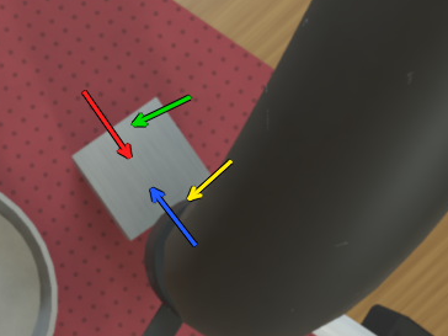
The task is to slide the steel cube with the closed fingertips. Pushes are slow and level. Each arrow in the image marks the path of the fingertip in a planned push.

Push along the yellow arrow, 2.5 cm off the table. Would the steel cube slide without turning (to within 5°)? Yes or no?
No
